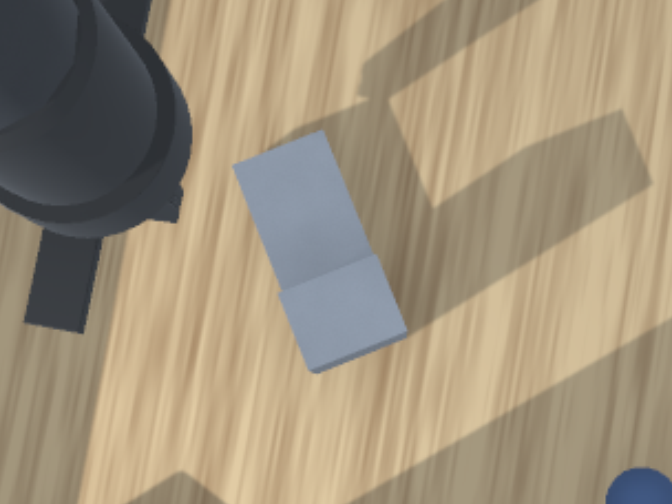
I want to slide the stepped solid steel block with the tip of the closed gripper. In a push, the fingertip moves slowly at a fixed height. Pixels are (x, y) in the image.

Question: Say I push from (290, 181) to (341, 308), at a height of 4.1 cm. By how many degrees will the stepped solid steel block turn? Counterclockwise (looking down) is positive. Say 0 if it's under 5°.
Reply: 0

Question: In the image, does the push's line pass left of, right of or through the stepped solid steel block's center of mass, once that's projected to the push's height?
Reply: Through it

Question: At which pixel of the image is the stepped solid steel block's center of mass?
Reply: (331, 281)
